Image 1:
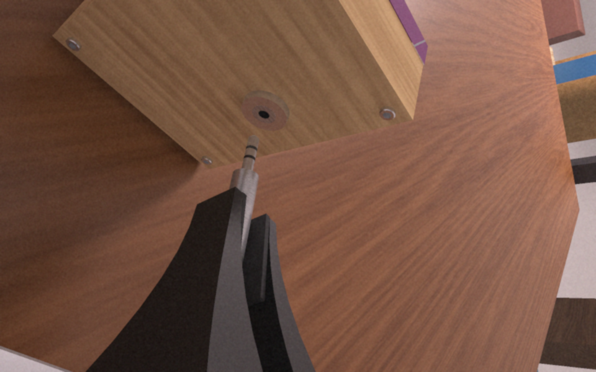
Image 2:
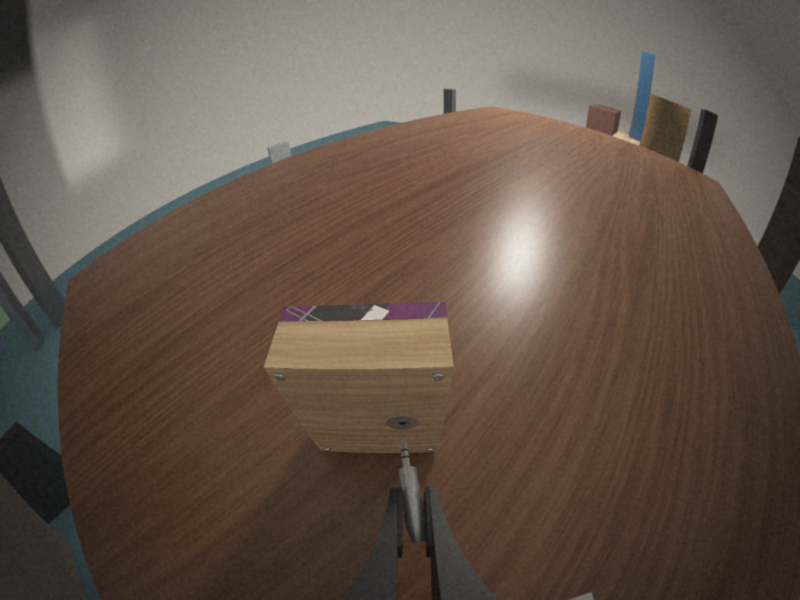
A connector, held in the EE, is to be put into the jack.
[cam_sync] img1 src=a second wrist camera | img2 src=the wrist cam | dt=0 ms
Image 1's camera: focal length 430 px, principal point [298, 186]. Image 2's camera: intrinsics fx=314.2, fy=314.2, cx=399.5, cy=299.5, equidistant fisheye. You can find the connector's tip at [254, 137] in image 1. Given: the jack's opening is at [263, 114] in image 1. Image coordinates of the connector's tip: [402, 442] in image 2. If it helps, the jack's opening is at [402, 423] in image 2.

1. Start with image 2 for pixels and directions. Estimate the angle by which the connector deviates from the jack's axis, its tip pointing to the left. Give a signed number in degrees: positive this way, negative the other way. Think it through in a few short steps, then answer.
Tip at [402, 442]
30 mm back along its center line: [412, 503]
If it were straight, that would be at [403, 506]
The difference has a component of 9.1 px to the right
At about 2.46 px/mm, that's 9.1 / 2.46 = 3.7 mm
Its tail end leans asin(3.7 / 30) = 7° that way, so its tip points to the left
So: 7

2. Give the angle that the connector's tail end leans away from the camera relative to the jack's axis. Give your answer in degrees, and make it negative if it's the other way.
-6
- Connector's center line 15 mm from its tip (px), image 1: [245, 178]
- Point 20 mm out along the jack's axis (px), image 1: [242, 162]
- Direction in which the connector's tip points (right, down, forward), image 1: [0.12, -0.86, 0.50]
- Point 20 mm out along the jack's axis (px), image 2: [402, 463]
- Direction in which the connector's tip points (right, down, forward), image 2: [-0.12, -0.59, 0.80]
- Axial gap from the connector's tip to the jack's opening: 9.8 mm
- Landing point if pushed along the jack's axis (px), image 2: [402, 423]
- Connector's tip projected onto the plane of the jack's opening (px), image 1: [263, 114]
